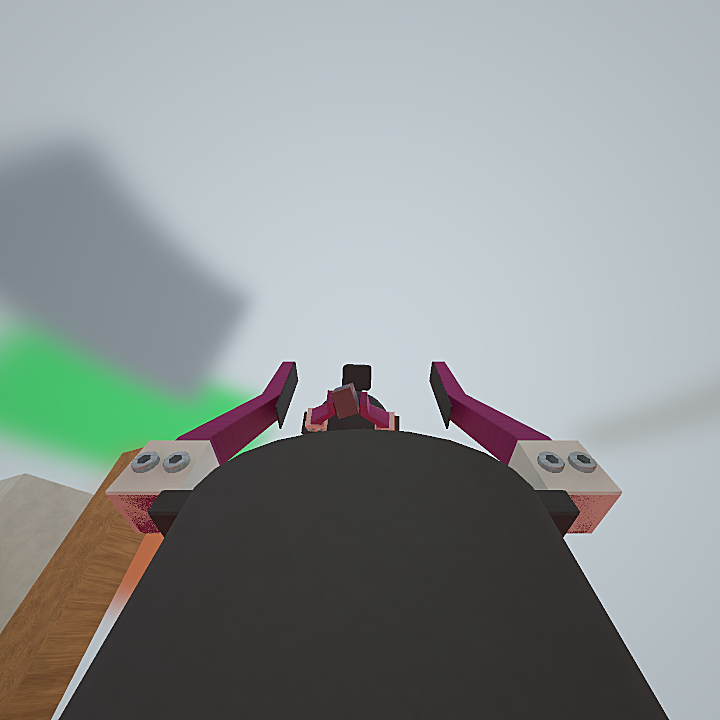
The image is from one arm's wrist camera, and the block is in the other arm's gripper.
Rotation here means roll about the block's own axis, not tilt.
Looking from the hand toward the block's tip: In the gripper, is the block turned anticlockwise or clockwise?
Clockwise
